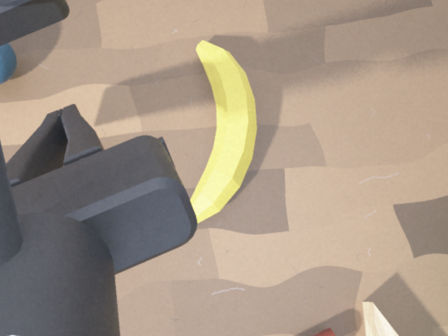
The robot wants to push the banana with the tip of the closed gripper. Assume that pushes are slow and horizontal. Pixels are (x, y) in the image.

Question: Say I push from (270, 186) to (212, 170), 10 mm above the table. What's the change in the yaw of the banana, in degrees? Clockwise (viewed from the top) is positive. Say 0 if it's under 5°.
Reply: 26
